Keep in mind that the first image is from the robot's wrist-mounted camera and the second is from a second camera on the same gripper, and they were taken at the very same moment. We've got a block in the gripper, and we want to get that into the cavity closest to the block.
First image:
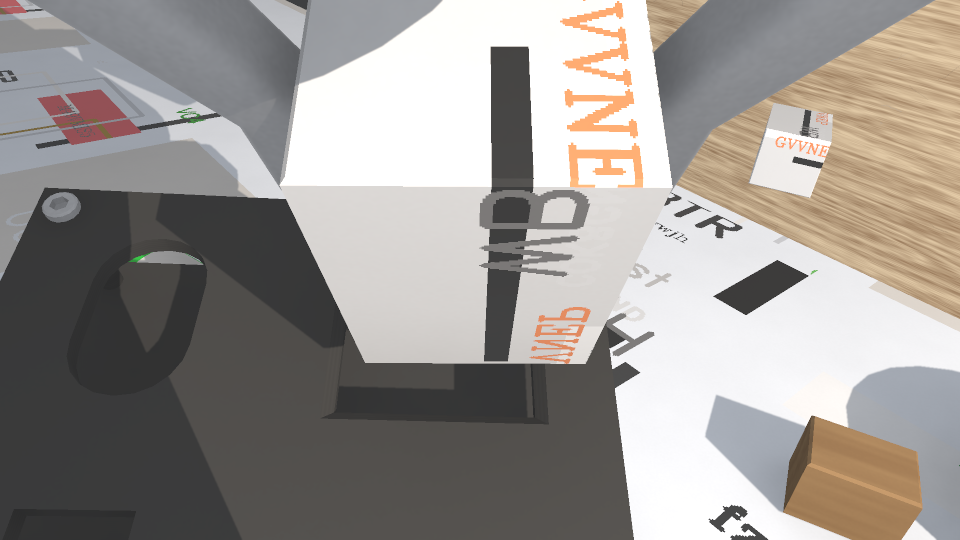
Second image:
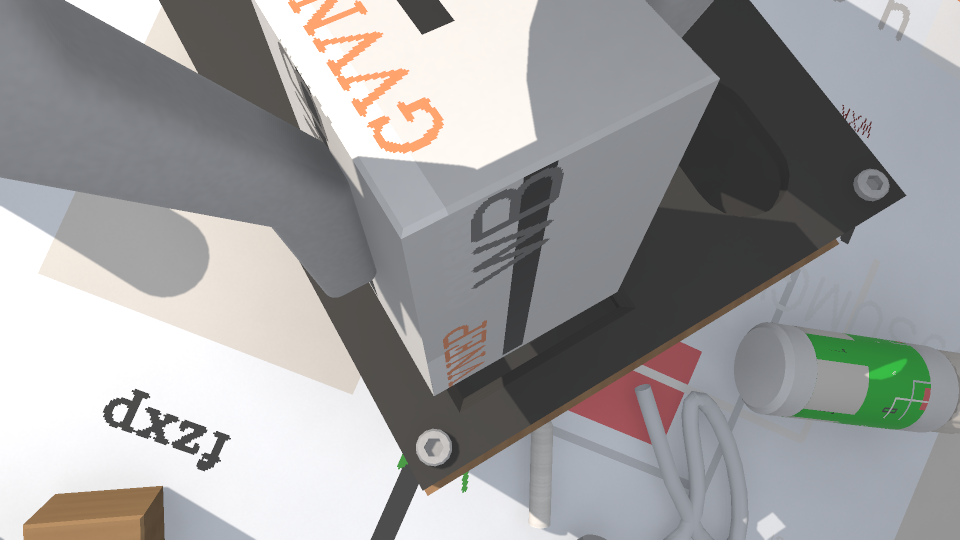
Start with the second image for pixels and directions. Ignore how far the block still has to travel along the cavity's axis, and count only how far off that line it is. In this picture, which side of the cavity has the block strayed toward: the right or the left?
It has strayed toward the left.
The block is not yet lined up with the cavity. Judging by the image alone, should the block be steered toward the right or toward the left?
Toward the right
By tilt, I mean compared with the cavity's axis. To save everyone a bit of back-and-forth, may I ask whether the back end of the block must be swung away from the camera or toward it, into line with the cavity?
Toward
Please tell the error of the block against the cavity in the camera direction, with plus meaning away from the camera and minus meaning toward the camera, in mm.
-3.6 mm
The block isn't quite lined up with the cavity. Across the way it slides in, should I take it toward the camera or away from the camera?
away
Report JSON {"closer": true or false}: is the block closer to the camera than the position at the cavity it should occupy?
{"closer": true}
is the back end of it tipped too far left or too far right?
left
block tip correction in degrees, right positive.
-2
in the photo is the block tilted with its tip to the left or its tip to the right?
right
